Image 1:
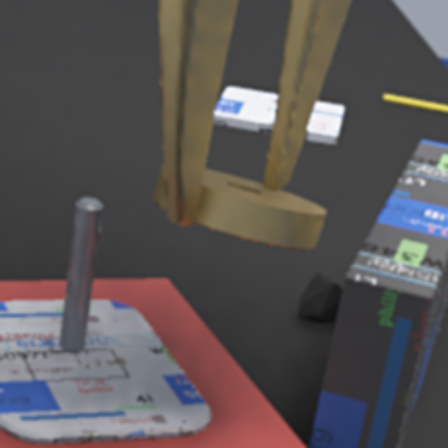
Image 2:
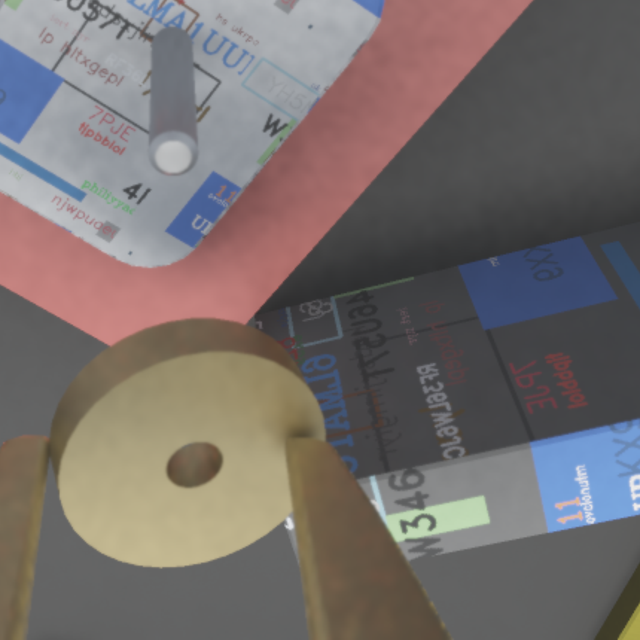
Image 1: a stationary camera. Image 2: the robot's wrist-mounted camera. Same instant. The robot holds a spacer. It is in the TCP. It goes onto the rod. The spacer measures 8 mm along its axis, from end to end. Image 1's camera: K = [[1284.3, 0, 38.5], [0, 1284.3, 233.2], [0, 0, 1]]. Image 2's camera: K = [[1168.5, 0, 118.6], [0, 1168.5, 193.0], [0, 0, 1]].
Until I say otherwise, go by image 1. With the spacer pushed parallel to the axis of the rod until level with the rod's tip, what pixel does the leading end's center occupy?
[228, 253]
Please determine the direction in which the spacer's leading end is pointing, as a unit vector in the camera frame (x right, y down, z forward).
[-0.26, 0.95, 0.19]
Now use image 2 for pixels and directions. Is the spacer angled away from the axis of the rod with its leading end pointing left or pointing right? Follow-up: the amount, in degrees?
Left, 14°
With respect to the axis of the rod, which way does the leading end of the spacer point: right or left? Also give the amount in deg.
Left, 14°
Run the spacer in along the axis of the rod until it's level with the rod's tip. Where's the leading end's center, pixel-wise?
[178, 393]
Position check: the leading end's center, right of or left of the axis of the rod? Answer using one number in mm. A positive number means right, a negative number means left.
+0.3
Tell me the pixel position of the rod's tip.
[173, 157]
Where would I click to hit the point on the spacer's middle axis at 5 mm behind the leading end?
[188, 449]
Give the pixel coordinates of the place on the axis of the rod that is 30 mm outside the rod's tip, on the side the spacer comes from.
[174, 281]
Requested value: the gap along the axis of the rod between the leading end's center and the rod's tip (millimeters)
7.5 mm
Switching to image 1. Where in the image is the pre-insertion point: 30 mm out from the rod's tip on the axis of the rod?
[104, 82]
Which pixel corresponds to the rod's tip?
[89, 201]
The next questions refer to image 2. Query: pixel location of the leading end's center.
[179, 426]
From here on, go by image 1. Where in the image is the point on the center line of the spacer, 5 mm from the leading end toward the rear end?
[239, 201]
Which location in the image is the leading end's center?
[233, 222]
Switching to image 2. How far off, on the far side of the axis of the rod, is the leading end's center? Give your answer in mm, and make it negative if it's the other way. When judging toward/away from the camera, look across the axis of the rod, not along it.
+39.3
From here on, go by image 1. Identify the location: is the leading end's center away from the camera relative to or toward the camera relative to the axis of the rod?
Toward
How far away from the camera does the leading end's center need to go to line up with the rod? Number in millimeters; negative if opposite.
+20.3
